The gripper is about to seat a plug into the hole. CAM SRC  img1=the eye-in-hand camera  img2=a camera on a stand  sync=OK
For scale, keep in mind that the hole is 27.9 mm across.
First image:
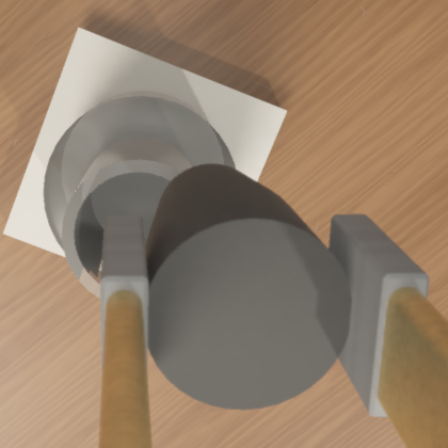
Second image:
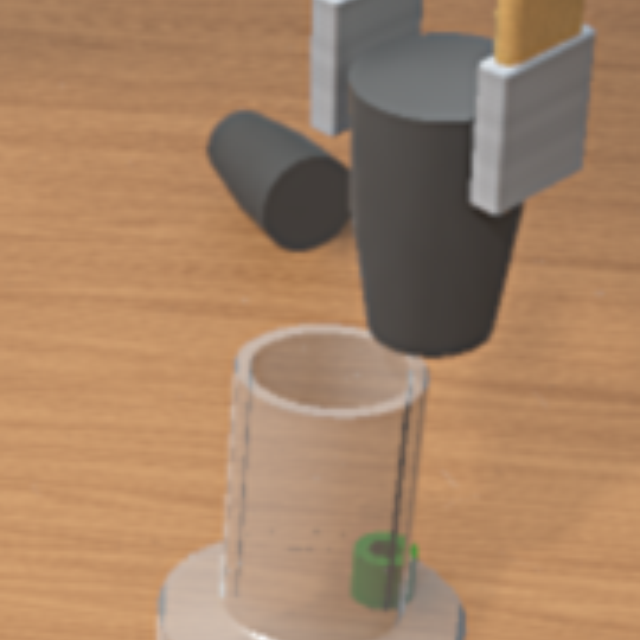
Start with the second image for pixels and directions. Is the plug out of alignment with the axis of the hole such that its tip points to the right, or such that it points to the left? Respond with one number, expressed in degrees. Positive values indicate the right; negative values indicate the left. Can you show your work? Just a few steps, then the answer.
Tip at [430, 323]
30 mm back along its center line: [438, 165]
If it were straight, that would be at [448, 156]
The difference has a component of 8.5 px to the left
At about 6.36 px/mm, that's 8.5 / 6.36 = 1.3 mm
Its rear end leans asin(1.3 / 30) = 2° that way, so its tip points to the right
Final answer: 2

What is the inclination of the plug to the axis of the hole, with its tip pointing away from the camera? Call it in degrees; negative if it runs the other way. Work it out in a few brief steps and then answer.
If it were straight, the plug would be seen about 63° from end-on
It's seen about 57° from end-on
Its rear end leans 63 - 57 = 6° nearer to the camera, so its tip points further from the camera
Final answer: 6

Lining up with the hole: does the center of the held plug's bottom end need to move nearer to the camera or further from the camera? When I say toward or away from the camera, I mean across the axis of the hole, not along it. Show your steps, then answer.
The second image: tip at [430, 323], hole at [331, 369]
The first image: tip at [210, 214], hole at [138, 235]
Let g be the gap along the axis, d the offset away from the second image's camera, and s the offset to the right in the second image
s ≈ 15.7 mm
In the second image it looks 8.9 mm out along the axis: 0.88 g + 0.47 d - 0.01 s = 8.9
In the first image it looks -5.2 mm out along the axis: 0.23 g - 0.68 d - 0.69 s = -5.2
Solving: g = 12.5 mm, d = -4.1 mm
Final answer: further

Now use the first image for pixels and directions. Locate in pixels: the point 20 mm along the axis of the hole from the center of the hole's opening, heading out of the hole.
[136, 259]

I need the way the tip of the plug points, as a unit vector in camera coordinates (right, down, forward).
[-0.04, -0.29, 0.96]

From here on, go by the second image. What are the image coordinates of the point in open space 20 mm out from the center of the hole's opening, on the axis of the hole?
[340, 264]

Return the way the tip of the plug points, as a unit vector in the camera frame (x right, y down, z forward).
[0.07, 0.79, 0.61]

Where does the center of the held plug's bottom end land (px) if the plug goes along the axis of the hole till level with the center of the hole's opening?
[423, 388]

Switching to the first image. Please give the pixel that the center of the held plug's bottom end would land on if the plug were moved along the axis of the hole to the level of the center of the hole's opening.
[205, 203]
